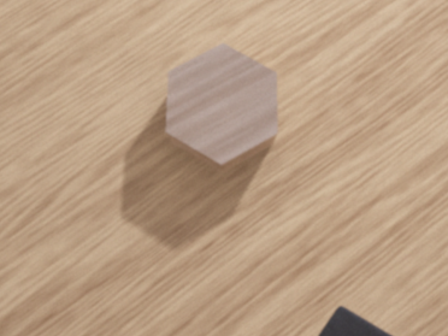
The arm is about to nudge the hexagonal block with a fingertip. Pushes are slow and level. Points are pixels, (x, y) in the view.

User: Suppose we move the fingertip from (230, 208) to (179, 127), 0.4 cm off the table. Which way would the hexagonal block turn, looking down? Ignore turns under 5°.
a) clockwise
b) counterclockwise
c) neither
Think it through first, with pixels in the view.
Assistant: In the view, it goes mostly up.
The center of mass is at (222, 108).
The push's line passes left of the center of mass.
Pushing up, left of the center of mass, turns it clockwise.
Answer: a
